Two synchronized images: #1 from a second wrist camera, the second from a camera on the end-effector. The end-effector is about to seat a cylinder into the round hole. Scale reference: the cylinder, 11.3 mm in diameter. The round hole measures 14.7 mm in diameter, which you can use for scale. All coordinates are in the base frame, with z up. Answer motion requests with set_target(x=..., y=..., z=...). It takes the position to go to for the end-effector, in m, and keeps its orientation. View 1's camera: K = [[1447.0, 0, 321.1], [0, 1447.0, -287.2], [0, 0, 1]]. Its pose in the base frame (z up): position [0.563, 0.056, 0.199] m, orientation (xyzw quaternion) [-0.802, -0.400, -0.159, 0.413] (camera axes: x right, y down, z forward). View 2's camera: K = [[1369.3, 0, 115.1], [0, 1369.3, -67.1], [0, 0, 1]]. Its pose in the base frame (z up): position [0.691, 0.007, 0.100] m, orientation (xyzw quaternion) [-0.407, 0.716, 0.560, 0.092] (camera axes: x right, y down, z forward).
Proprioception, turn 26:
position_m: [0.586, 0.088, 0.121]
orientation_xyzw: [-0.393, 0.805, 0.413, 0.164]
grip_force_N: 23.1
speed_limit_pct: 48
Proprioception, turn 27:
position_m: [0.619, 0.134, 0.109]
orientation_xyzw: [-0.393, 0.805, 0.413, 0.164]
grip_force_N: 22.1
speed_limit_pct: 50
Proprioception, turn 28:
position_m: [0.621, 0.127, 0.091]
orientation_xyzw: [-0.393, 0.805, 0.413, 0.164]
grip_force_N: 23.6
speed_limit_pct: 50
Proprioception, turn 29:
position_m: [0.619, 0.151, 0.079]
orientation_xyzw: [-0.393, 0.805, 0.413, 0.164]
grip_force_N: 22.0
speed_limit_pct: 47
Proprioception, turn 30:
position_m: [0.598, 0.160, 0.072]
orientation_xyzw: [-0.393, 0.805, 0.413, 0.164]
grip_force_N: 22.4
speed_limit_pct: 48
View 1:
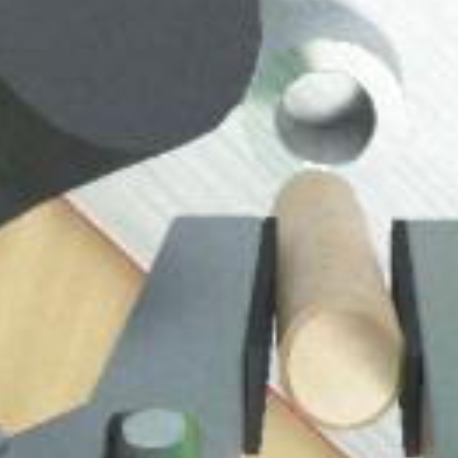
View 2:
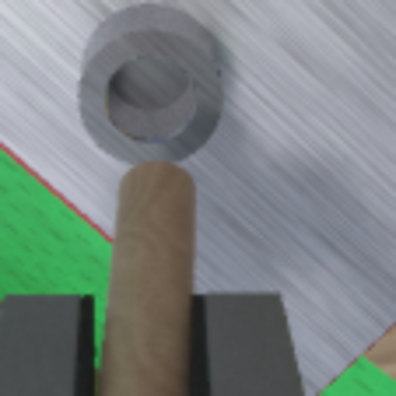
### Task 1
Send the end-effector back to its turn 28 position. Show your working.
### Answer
Now at [0.598, 0.160, 0.072]
Move by [0.023, -0.033, 0.019]
x: 0.598 + 0.023 = 0.621
y: 0.160 - 0.033 = 0.127
z: 0.072 + 0.019 = 0.091
Final answer: set_target(x=0.621, y=0.127, z=0.091)
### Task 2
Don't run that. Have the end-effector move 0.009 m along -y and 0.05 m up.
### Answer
set_target(x=0.598, y=0.151, z=0.122)
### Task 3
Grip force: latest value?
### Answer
22.4 N
